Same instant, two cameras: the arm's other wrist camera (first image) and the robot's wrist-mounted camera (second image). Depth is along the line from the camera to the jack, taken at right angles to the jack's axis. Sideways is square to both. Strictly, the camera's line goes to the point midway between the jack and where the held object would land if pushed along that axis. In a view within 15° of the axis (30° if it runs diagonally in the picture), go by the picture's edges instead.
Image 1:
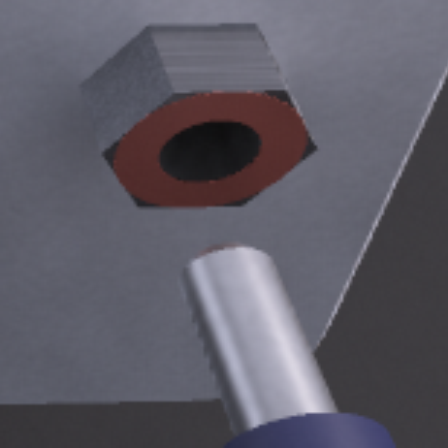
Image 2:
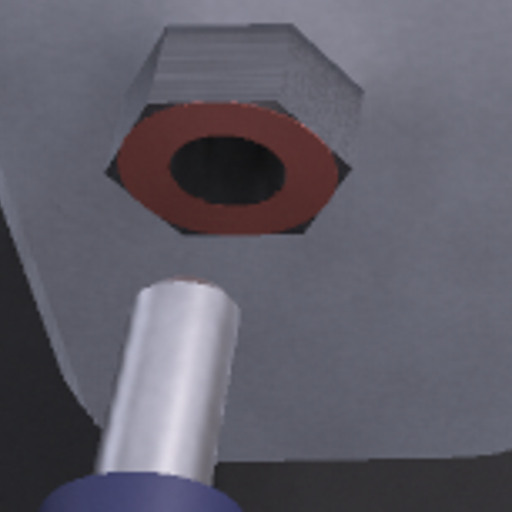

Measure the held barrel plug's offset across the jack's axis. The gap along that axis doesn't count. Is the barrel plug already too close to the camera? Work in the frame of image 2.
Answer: No

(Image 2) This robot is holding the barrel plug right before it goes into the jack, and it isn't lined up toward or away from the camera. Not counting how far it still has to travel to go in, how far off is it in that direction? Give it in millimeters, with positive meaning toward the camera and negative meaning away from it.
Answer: -1.9 mm

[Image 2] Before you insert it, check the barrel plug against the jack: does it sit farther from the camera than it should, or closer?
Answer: Farther

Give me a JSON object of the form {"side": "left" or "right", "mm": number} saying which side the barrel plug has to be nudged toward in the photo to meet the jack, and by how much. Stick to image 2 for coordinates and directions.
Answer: {"side": "right", "mm": 0.7}

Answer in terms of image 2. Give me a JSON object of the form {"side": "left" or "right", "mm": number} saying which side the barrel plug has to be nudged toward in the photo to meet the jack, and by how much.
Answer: {"side": "right", "mm": 0.7}

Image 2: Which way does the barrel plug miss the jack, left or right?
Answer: left
